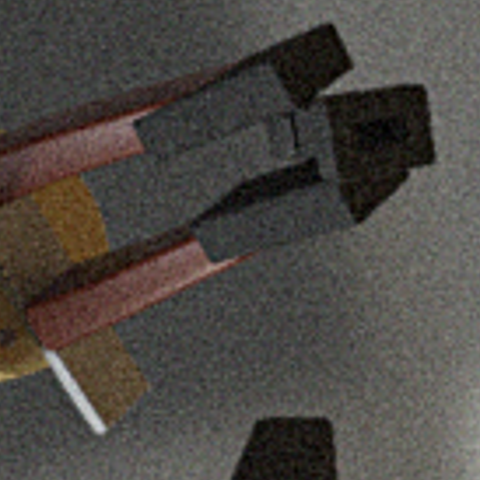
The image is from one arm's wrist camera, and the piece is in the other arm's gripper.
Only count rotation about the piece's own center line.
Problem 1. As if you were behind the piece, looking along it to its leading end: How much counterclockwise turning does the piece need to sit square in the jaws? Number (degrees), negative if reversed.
-19

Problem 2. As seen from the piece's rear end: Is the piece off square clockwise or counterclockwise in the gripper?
counterclockwise

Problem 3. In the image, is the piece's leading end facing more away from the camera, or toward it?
toward
